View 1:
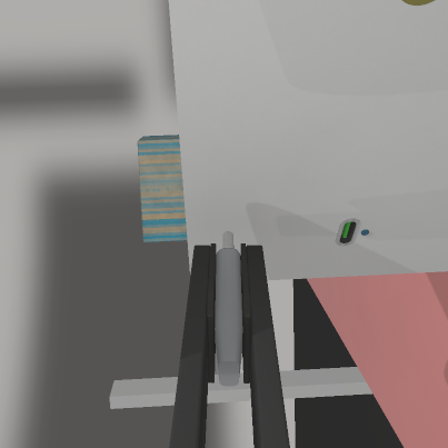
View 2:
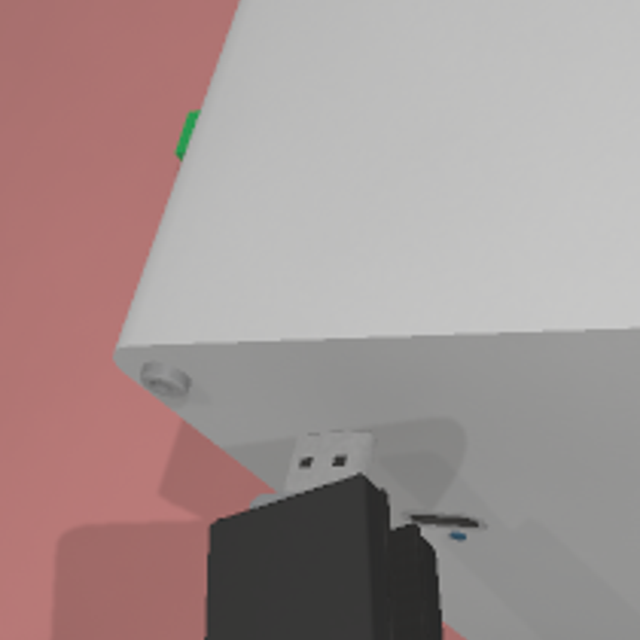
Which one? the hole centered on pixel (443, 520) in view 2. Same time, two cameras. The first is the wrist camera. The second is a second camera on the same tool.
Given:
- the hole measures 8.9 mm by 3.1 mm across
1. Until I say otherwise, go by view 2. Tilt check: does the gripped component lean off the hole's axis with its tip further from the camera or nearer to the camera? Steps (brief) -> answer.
If it were straight, the gripped component would be seen about 69° from end-on
It's seen about 63° from end-on
Its rear end leans 69 - 63 = 6° nearer to the camera, so its tip points further from the camera
=> Further
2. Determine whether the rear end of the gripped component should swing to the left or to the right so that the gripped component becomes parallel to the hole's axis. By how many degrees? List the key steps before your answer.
Tip at (337, 437)
10 mm back along its center line: (312, 534)
If it were straight, that would be at (309, 537)
The difference has a component of 3.0 px to the right
At about 11.18 px/mm, that's 3.0 / 11.18 = 0.3 mm
Its rear end leans asin(0.3 / 10) = 2° that way, so its tip points to the left
=> Left, 2 deg
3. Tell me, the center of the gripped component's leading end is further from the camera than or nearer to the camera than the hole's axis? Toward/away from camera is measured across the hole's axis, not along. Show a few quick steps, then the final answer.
View 2: tip at (337, 437), hole at (443, 520)
View 1: tip at (228, 242), hole at (347, 232)
Let g be the gap along the axis, d the offset away from view 2's camera, and s the offset to the right in view 2
s ≈ -12.8 mm
In view 2 it looks -5.1 mm out along the axis: 0.95 g + 0.32 d + 0.02 s = -5.1
In view 1 it looks -27.1 mm across the axis (right is positive): 0.59 d + 0.81 s = -27.1
Solving: g = 4.5 mm, d = -28.4 mm
=> Nearer
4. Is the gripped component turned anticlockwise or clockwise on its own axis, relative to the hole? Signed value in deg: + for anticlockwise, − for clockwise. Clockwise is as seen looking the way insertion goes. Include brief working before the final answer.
Across its tip, its midline runs from (300, 439) to (376, 434)
Matched to the hole, that would run from (300, 439) to (376, 435)
So it's rolled about 1° anticlockwise
=> 1
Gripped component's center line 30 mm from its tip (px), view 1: (229, 368)
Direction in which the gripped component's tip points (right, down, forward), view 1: [0.02, -0.60, 0.80]
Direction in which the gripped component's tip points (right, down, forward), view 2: [0.22, -0.90, 0.38]
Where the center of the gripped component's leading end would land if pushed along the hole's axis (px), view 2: (349, 394)
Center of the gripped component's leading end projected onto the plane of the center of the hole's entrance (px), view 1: (226, 227)
